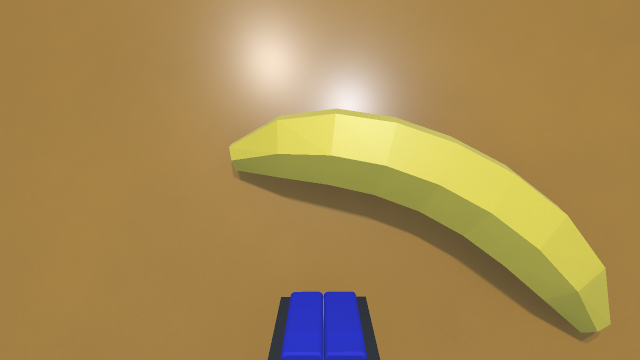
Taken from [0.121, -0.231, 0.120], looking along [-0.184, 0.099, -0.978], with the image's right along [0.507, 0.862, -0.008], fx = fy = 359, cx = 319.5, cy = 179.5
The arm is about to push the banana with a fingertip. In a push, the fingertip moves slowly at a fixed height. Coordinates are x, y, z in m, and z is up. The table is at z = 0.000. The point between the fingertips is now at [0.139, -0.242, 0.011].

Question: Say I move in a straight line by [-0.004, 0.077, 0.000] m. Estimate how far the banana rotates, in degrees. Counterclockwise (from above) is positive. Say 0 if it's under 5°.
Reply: 33
